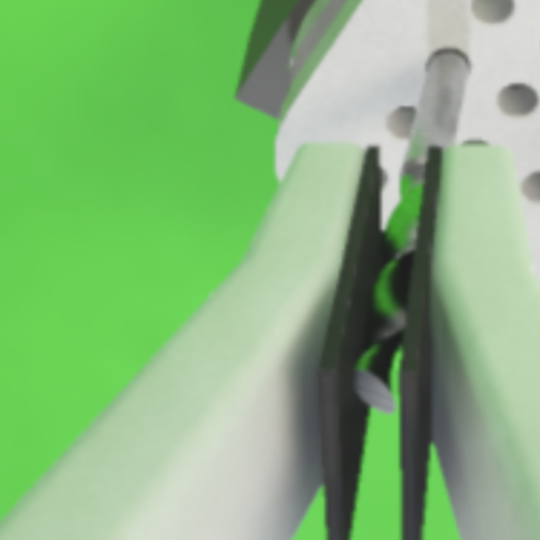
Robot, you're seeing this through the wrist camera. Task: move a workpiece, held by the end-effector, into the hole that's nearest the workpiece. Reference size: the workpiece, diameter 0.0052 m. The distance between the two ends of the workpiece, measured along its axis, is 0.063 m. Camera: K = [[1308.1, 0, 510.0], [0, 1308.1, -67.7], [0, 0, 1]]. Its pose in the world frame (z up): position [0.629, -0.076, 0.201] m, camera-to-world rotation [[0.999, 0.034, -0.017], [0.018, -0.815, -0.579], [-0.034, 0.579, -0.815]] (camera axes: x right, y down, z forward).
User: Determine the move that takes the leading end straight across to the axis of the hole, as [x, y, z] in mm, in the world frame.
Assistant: [0.0, 0.1, 0.0]
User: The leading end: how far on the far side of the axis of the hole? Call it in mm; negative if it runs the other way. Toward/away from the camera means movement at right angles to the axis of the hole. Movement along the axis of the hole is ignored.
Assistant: +0.1
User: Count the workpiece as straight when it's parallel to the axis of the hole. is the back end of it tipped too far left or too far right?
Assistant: left
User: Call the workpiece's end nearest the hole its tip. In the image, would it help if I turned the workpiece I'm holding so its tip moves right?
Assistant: No
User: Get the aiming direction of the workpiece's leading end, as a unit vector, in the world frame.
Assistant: [0.03, -0.29, -0.96]
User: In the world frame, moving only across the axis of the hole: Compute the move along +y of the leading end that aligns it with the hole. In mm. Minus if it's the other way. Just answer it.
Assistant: +0.1
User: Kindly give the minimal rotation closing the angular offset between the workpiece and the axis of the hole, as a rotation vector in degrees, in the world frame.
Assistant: [9, 6, -1]
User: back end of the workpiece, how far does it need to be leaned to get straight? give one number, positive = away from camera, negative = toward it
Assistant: +10°
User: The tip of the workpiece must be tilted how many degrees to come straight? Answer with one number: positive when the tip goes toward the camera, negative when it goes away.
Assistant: +10°
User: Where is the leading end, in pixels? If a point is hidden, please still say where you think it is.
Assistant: (448, 69)
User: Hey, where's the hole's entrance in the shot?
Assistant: (448, 66)
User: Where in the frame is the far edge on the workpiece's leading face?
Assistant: (448, 84)
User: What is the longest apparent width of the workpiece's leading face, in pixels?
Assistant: 33 px
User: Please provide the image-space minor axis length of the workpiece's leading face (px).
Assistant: 30 px
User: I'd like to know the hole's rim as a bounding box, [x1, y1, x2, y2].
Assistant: [427, 49, 469, 84]
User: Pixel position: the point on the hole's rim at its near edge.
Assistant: (448, 48)
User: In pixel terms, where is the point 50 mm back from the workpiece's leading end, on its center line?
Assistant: (395, 297)
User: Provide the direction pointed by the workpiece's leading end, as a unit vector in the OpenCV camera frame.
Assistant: [0.05, -0.32, 0.95]
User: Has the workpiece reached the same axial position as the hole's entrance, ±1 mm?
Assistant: yes
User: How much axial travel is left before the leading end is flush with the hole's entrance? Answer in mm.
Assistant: 0.6 mm
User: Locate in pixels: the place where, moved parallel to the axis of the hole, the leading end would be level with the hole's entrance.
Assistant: (448, 67)
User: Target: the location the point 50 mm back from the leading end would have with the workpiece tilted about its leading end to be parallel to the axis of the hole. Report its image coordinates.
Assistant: (451, 370)
